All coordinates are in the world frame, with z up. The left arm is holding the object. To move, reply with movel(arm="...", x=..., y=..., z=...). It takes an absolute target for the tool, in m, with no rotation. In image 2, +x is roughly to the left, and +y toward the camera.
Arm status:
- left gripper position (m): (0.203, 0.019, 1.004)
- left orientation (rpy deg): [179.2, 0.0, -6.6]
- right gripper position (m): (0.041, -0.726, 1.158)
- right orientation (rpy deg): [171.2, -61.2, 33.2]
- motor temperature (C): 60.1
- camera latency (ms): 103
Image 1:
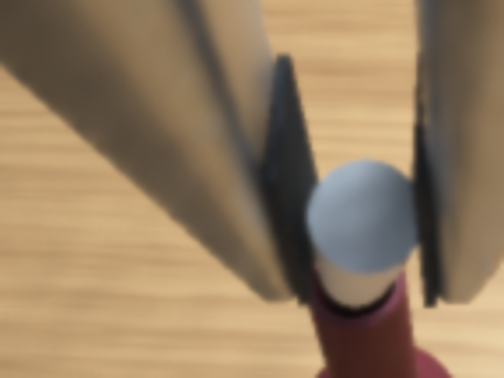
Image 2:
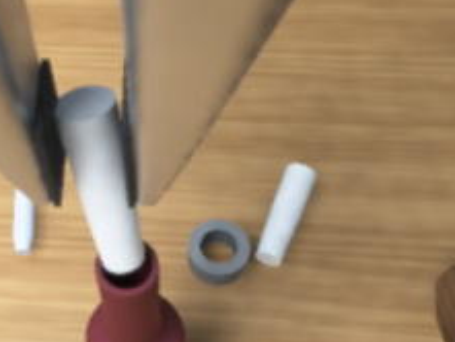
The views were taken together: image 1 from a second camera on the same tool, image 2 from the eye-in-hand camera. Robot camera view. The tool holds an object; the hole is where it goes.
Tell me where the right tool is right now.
(0.041, -0.726, 1.158)
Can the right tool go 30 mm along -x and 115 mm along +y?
movel(arm="right", x=0.011, y=-0.611, z=1.158)
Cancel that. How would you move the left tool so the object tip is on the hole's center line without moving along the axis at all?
movel(arm="left", x=0.202, y=0.020, z=1.004)
